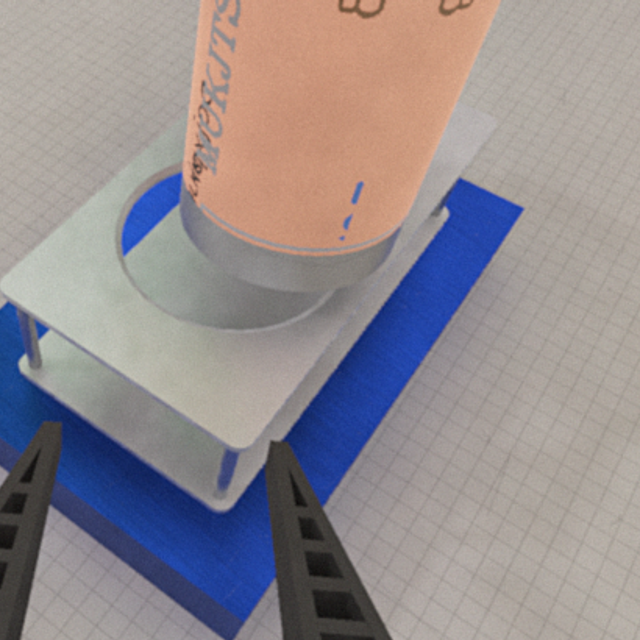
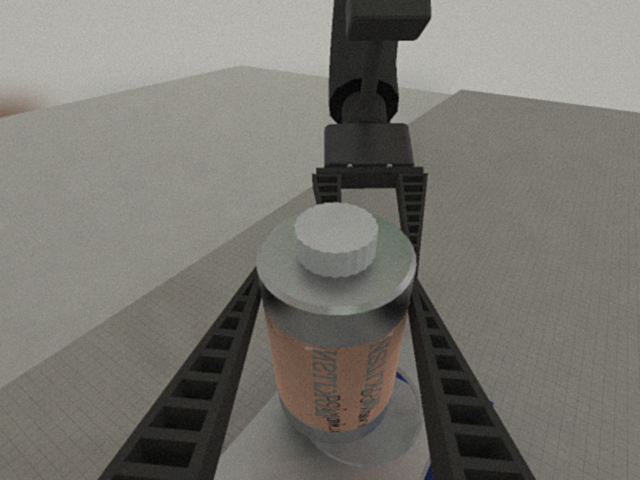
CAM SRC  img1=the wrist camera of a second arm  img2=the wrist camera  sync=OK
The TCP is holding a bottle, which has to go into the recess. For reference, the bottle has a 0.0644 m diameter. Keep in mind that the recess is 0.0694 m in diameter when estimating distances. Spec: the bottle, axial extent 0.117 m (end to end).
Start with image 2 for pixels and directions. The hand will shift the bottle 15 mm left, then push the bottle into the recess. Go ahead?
No. That move goes the wrong way. Tilt the bottle's rear end 5° farther from the camera, pivoting on its leading end. Shift the bottle 15 mm right. Then slide it straight in.
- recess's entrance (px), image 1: (230, 237)
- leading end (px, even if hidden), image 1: (285, 217)
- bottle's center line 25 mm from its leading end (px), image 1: (303, 147)
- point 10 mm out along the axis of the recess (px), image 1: (234, 214)
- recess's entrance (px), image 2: (359, 401)
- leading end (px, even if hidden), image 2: (334, 387)
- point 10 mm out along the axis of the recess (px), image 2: (360, 391)
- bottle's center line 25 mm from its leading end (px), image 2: (334, 362)
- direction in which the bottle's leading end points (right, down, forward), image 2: [0.02, 0.77, 0.63]
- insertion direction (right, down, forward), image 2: [0.00, 0.83, 0.56]
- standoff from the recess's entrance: 12 mm
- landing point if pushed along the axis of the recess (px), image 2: (334, 399)
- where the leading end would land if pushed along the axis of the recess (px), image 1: (278, 243)
